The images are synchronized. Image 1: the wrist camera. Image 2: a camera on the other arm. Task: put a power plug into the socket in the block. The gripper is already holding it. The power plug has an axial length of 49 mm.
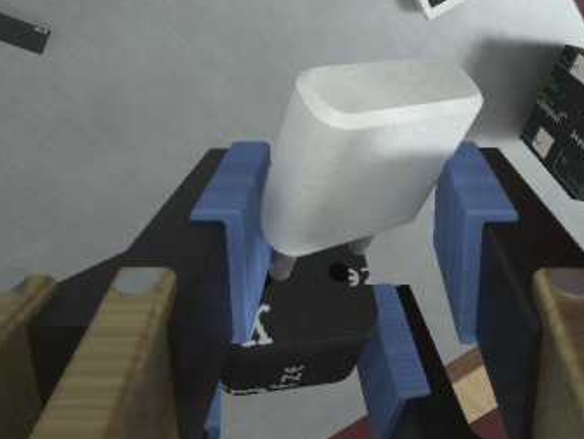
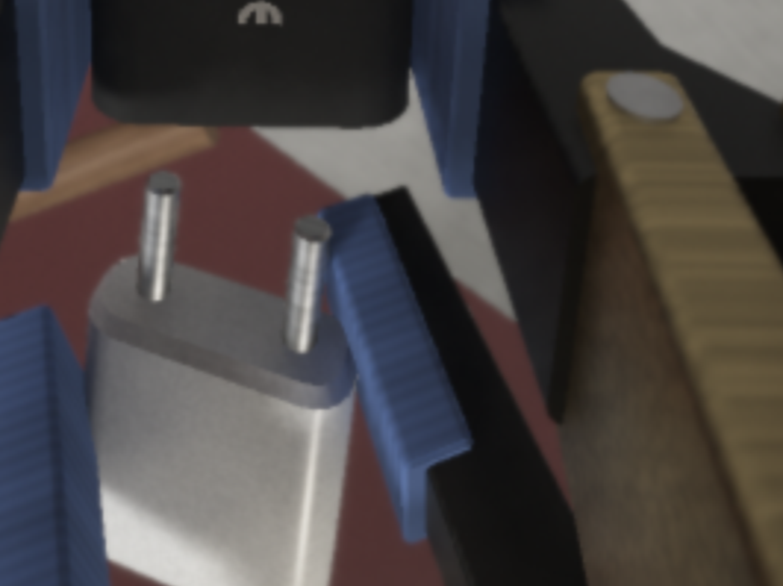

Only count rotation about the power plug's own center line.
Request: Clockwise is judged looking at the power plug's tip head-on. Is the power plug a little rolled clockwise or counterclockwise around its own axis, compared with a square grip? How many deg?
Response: 29° clockwise

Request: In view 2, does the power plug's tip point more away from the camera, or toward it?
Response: Toward

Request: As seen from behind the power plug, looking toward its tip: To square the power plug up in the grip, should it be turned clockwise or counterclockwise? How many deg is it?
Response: 29° clockwise
